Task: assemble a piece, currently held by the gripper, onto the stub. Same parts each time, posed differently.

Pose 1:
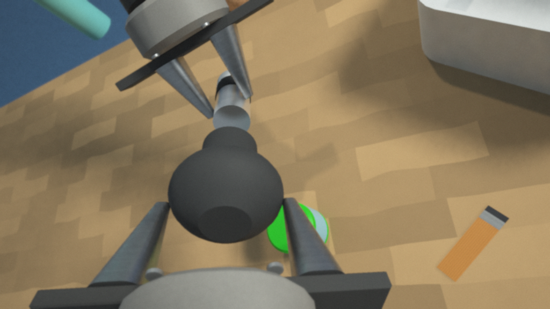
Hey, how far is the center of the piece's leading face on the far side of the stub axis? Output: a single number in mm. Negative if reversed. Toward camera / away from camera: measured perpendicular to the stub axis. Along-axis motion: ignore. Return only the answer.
0.0
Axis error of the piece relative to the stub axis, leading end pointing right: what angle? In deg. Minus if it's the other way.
0
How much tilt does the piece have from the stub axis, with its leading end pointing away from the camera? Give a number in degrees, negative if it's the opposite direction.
0
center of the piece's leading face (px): [230, 149]
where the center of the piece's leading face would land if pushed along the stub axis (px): [231, 121]

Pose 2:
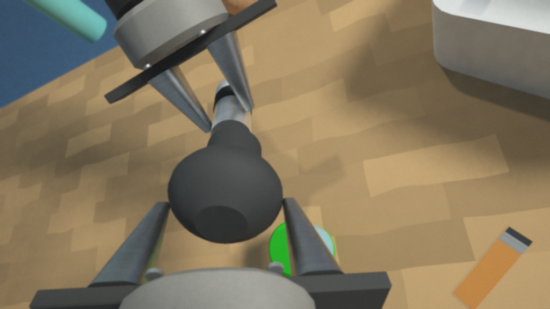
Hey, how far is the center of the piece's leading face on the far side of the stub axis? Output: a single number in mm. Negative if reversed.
1.3
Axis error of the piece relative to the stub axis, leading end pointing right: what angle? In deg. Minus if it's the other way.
5
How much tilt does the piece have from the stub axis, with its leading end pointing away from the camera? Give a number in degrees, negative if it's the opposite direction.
0
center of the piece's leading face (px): [234, 150]
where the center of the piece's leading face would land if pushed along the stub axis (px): [235, 139]

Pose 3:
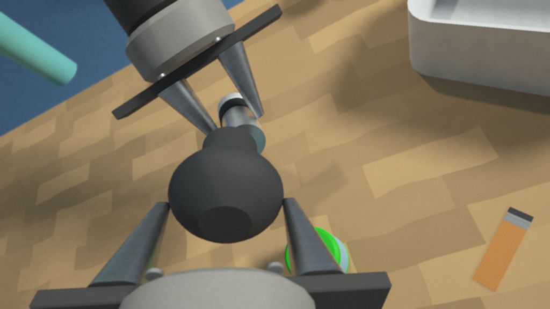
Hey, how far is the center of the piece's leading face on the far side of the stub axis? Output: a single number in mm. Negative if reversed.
-2.5
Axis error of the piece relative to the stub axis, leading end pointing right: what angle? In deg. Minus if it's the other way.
9
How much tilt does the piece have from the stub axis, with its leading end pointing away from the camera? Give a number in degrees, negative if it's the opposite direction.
-6
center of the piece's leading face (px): [230, 149]
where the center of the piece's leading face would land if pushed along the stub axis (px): [228, 143]

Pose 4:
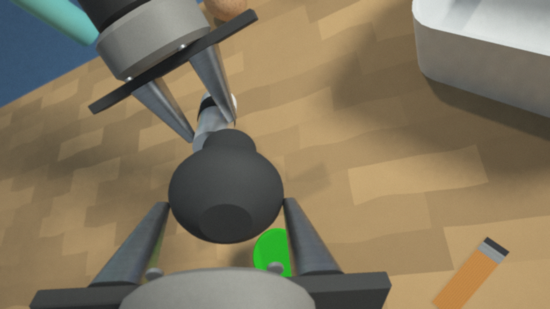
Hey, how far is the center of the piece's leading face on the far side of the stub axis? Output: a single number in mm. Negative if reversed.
-5.6
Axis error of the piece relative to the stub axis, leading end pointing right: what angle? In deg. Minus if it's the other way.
0
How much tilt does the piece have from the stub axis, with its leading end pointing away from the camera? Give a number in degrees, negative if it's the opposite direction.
3
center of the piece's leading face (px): [229, 151]
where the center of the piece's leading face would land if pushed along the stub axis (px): [230, 142]

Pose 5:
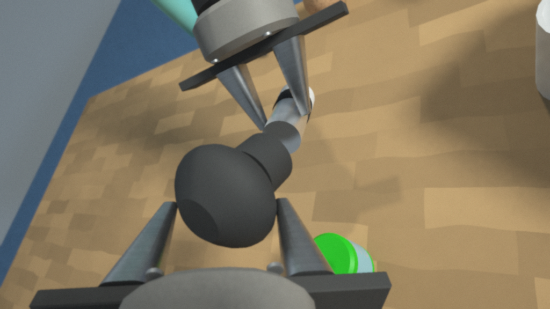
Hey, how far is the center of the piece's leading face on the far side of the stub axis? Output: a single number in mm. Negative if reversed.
1.3
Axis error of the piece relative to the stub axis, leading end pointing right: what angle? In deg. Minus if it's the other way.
18
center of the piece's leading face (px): [268, 157]
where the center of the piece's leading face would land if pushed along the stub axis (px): [276, 138]

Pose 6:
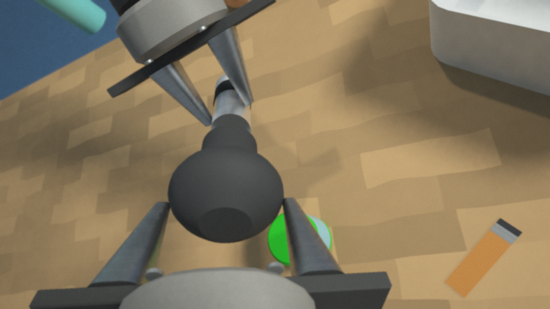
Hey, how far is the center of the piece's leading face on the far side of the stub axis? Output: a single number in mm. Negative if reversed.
-0.1
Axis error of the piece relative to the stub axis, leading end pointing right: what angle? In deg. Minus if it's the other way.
0
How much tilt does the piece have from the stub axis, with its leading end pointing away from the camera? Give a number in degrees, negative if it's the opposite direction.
0
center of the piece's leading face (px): [229, 147]
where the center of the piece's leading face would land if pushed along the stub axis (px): [230, 130]

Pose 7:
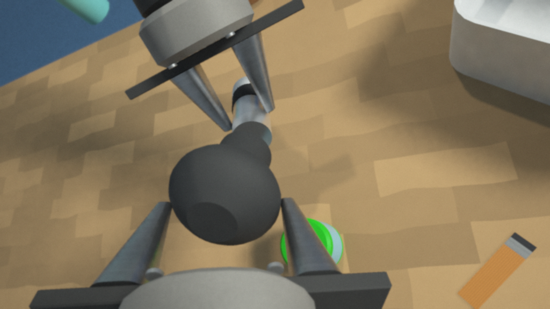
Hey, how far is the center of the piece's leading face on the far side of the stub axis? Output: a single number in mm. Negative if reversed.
2.4
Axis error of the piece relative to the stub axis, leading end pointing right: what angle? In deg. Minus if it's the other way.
14
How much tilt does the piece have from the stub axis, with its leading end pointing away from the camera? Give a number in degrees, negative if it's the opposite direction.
7
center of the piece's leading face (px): [245, 154]
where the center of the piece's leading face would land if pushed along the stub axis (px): [245, 141]

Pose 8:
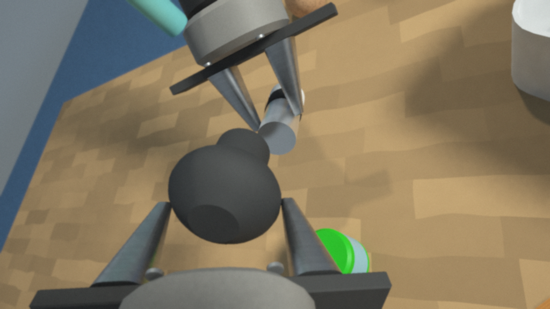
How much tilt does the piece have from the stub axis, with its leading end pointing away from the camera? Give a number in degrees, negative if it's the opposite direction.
1
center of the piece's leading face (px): [243, 151]
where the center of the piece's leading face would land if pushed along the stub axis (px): [250, 134]
